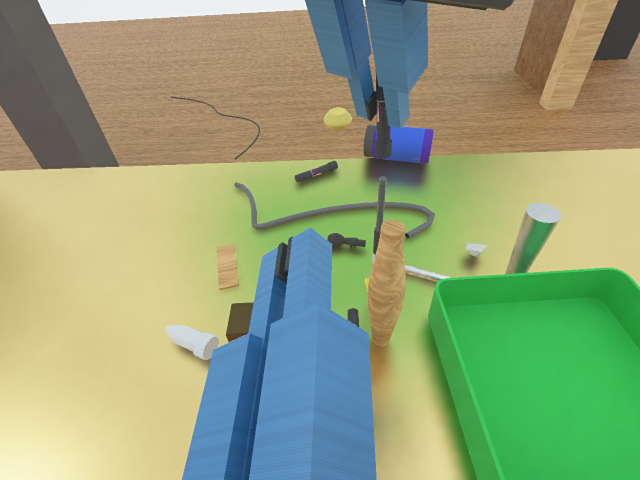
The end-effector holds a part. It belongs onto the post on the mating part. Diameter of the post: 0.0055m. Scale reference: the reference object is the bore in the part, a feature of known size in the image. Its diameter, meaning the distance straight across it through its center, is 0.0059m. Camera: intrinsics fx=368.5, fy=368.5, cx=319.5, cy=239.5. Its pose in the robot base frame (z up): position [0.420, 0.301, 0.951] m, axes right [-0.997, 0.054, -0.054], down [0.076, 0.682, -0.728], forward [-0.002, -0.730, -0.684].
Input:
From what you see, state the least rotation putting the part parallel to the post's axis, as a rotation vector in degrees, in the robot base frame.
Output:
[-9, -2, 0]

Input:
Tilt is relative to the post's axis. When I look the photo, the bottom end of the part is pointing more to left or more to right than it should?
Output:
right

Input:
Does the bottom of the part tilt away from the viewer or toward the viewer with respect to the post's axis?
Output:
toward

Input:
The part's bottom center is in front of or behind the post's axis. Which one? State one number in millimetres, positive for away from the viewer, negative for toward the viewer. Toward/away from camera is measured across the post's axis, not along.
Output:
12.9

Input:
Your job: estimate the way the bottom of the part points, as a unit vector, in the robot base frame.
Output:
[-0.04, 0.16, -0.99]

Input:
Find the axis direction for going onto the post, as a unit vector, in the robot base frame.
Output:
[0.00, 0.00, -1.00]

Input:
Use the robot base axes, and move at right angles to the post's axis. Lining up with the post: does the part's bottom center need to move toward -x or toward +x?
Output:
+x

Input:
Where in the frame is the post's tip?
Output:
(382, 178)

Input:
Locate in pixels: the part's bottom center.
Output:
(383, 155)

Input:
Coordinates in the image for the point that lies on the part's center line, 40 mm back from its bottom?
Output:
(383, 98)

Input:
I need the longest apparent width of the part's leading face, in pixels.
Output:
16 px

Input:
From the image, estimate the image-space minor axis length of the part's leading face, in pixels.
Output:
6 px

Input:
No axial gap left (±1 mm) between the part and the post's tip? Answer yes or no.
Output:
no

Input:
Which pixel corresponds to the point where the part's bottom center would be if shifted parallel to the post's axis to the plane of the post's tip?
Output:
(382, 168)
